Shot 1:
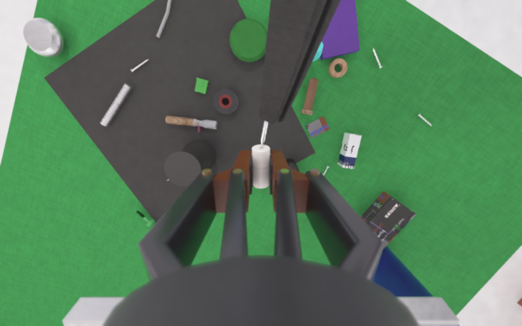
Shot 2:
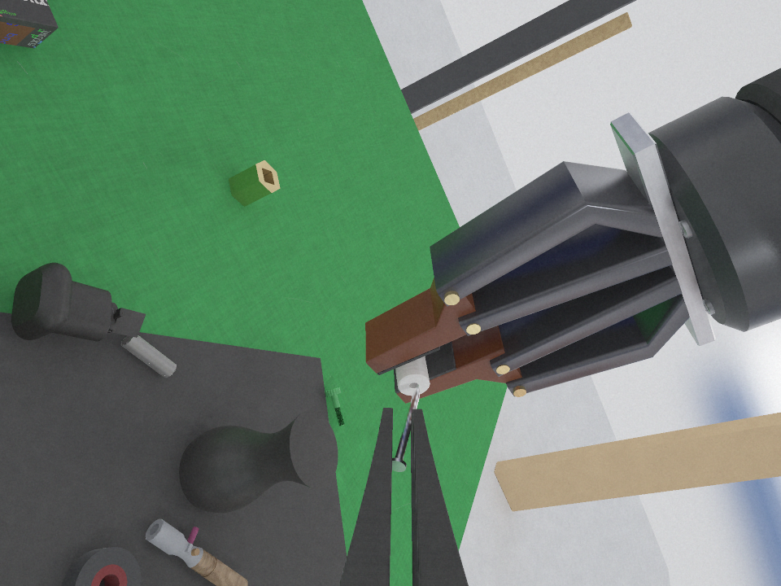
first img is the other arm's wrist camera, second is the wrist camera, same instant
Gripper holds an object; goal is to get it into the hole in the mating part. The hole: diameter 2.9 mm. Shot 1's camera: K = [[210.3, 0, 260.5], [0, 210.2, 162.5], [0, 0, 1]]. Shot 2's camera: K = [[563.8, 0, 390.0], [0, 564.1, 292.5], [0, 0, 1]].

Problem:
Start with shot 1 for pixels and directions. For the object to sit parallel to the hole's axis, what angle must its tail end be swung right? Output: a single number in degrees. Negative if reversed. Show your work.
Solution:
Leading end at (261, 146)
10 mm back along its center line: (264, 129)
If it were straight, that would be at (261, 130)
The difference has a component of 3.1 px right
At about 1.72 px/mm, that's 3.1 / 1.72 = 1.8 mm
Its tail end leans asin(1.8 / 10) = 10° that way, so its leading end points left
So: -10
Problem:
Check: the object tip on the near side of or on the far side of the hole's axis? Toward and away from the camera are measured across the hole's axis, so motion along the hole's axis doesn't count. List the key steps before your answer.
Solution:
Shot 1: leading end at (261, 146), hole at (260, 147)
Shot 2: leading end at (418, 386), hole at (413, 385)
Let g be the gap along the axis, d the offset away from shot 1's camera, and s the offset to the right in shot 1
s ≈ 0.5 mm
In shot 1 it looks 0.8 mm out along the axis: 0.92 g + 0.39 d = 0.8
In shot 2 it looks 1.5 mm across the axis (right is positive): -0.92 d - 0.4 s = 1.5
Solving: g = 1.7 mm, d = -1.8 mm
So: Near side
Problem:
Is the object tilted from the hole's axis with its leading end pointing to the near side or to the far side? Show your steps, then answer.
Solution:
Leading end at (261, 146)
10 mm back along its center line: (264, 129)
If it were straight, that would be at (261, 130)
The difference has a component of 1.5 px to the far side
At about 0.54 px/mm, that's 1.5 / 0.54 = 2.8 mm
Its tail end leans asin(2.8 / 10) = 16° that way, so its leading end points to the near side
So: Near side
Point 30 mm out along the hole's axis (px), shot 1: (260, 96)
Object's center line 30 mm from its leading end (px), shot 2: (397, 462)
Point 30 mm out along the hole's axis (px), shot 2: (426, 463)
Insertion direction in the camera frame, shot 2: [-0.09, -0.64, 0.76]
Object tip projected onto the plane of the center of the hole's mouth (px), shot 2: (417, 383)
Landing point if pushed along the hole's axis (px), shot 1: (261, 148)
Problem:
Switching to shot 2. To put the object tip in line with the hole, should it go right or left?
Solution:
Left
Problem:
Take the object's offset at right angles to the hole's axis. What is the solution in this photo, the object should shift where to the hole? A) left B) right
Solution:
A
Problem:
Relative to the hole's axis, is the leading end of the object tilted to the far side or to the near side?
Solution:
Far side
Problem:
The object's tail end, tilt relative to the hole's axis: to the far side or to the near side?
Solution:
Near side
